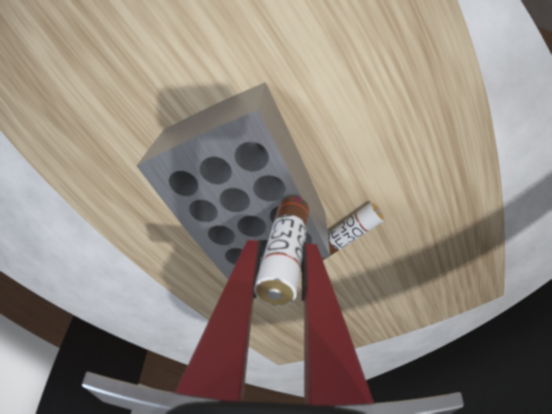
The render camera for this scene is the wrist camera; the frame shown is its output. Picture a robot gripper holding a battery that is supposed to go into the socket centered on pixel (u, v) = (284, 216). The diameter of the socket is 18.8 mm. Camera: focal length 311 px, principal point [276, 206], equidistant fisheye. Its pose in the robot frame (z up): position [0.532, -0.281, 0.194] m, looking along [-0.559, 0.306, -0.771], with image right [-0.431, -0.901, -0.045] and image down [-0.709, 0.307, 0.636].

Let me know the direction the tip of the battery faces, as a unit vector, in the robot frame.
[-0.15, -0.07, -0.99]

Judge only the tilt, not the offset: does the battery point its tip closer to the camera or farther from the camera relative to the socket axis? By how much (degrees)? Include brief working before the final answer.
Tip at [294, 209]
50 mm back along its center line: [280, 268]
If it were straight, that would be at [293, 277]
The difference has a component of 7.0 px closer to the camera
At about 1.32 px/mm, that's 7.0 / 1.32 = 5.3 mm
Its rear end leans asin(5.3 / 50) = 6° that way, so its tip points farther from the camera
=> Farther, 6°

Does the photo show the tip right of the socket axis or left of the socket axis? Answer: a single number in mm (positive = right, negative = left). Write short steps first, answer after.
Tip at [294, 209], socket at [284, 216]
Gap along the axis ≈ 4.9 mm
Pushed straight in, it lands at [294, 203]
Its miss has a component of 9.0 px right
Scale that way ≈ 1.64 px/mm
Offset = 9.0 / 1.64 = 5.5 mm
=> +5.5

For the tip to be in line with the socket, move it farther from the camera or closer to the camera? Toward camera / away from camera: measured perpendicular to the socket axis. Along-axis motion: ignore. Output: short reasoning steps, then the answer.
Tip at [294, 209], socket at [284, 216]
Gap along the axis ≈ 4.9 mm
Pushed straight in, it lands at [294, 203]
Its miss has a component of 12.8 px closer to the camera
Scale that way ≈ 1.26 px/mm
Offset = 12.8 / 1.26 = 10.2 mm
=> Farther

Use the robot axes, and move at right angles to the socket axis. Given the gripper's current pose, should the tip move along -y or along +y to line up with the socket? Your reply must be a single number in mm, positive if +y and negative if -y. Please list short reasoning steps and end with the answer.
Move right ≈ -5.5 mm, along [-0.42, -0.91, 0.00]
Move farther from the camera ≈ 10.2 mm, along [-0.91, 0.42, 0.00]
y: -5.5 × -0.91 + 10.2 × 0.42 = 9.3 mm
=> +9.3

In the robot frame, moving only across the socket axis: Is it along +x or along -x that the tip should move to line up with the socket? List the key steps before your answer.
Move right ≈ -5.5 mm, along [-0.42, -0.91, 0.00]
Move farther from the camera ≈ 10.2 mm, along [-0.91, 0.42, 0.00]
x: -5.5 × -0.42 + 10.2 × -0.91 = -7.0 mm
=> -x

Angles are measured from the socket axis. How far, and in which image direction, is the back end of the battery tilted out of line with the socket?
7° to the left

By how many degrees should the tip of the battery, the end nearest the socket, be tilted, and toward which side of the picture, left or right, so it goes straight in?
7° to the left

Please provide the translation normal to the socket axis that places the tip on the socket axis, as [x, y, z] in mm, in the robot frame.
[-7.0, 9.3, 0.0]

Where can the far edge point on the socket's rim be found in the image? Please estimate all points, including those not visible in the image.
[284, 227]

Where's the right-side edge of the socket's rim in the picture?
[300, 216]

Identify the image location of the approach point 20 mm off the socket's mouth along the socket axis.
[284, 239]

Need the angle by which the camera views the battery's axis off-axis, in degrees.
34°

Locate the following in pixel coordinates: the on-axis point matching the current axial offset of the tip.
[284, 221]
